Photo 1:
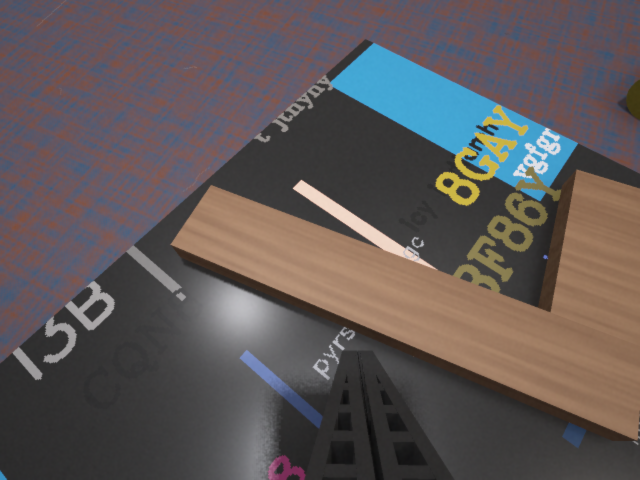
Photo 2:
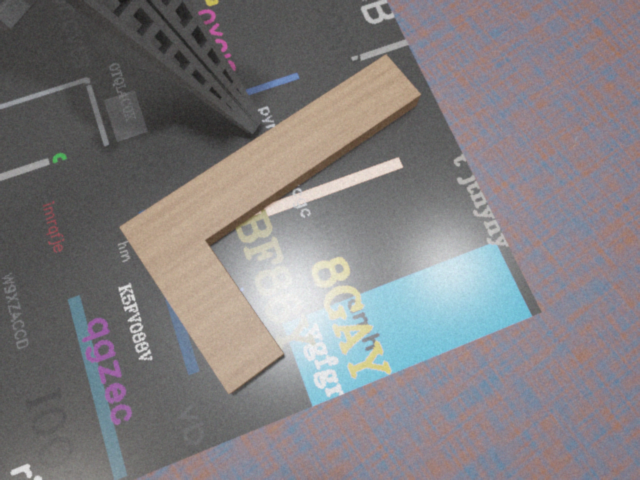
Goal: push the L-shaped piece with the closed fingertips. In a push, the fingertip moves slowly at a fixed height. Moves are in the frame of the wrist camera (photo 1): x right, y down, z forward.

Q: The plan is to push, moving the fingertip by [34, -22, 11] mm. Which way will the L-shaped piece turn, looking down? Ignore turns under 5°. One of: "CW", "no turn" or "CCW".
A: no turn

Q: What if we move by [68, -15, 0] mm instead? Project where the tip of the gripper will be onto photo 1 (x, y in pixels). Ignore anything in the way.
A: [557, 311]

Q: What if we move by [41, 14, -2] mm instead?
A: [481, 400]
